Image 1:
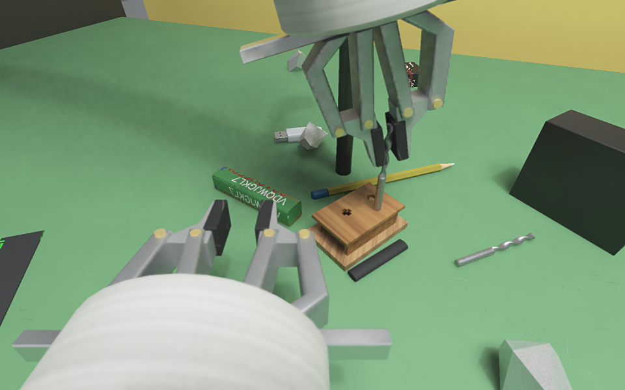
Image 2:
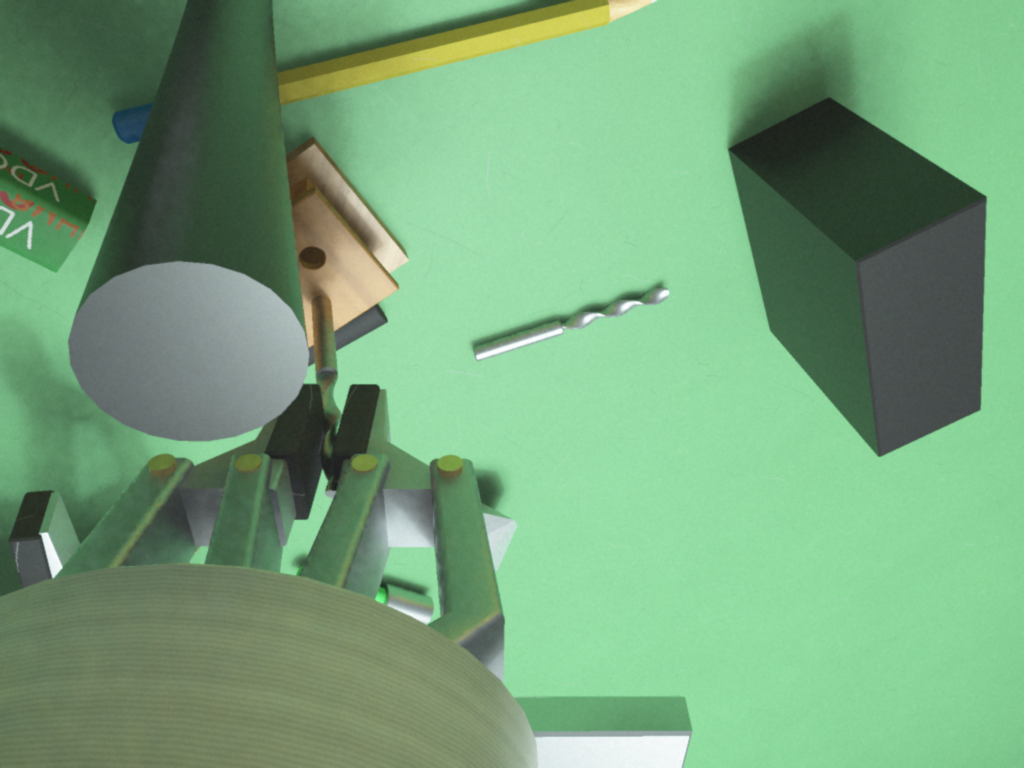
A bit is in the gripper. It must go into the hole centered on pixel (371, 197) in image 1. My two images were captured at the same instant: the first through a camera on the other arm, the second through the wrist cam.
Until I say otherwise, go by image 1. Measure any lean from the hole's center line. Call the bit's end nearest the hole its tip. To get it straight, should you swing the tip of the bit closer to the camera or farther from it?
closer
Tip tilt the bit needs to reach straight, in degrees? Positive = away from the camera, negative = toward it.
-3°
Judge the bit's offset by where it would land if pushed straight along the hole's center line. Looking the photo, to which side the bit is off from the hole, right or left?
Right
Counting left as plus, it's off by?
-5.0 mm
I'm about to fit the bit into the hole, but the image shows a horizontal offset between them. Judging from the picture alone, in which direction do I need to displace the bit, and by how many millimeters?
Left, 5.0 mm.
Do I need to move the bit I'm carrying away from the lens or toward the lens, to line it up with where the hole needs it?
I need to move it away from the lens.
